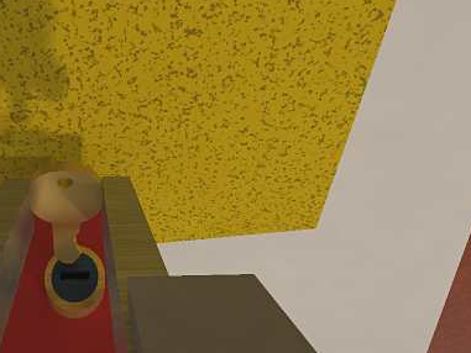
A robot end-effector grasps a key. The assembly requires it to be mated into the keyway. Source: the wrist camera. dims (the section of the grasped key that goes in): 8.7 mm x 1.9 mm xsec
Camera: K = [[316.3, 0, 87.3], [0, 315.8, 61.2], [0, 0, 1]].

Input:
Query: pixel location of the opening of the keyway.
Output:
x=74, y=275
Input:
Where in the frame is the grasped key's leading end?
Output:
x=69, y=260
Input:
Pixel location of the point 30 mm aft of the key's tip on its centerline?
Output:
x=65, y=193
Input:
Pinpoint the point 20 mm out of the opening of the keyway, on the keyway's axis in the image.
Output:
x=73, y=236
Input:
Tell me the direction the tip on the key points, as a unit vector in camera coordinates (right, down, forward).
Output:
[0.00, 0.90, 0.44]
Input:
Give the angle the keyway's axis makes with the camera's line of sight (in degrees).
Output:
27°
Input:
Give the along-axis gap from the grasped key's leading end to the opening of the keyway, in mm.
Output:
1.5 mm
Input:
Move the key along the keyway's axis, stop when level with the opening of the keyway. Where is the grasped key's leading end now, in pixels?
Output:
x=69, y=263
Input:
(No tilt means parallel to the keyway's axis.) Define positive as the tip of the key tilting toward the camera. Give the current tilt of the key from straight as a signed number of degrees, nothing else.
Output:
2
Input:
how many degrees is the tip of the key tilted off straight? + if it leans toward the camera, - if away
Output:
+2°
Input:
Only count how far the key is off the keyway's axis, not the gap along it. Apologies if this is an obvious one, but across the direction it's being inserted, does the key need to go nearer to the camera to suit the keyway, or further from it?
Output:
nearer
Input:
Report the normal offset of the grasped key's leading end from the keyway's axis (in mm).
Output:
4.2 mm
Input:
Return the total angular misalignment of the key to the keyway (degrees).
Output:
2°
